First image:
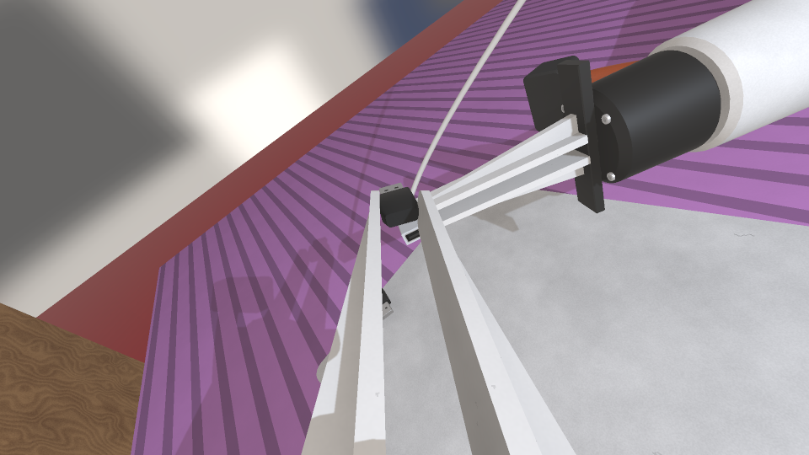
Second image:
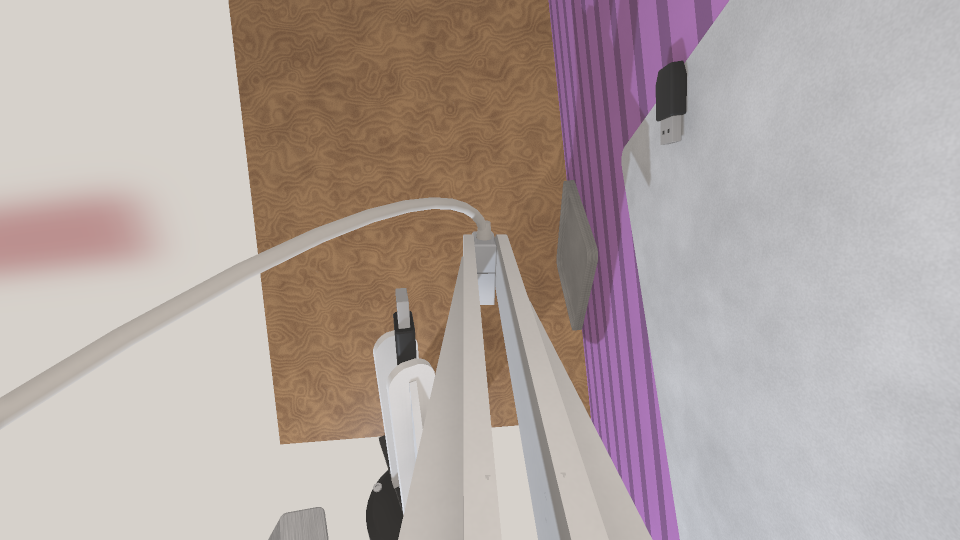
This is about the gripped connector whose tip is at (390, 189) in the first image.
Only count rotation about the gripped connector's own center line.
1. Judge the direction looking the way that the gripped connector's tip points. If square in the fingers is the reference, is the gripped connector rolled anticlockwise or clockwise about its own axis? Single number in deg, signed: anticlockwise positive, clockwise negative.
+14
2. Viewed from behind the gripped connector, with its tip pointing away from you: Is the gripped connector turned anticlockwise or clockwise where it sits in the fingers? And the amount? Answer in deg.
anticlockwise, 14°
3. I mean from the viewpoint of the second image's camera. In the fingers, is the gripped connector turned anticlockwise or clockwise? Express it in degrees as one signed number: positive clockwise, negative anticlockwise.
+14
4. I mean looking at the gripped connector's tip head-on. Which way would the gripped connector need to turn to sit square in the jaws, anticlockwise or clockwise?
anticlockwise
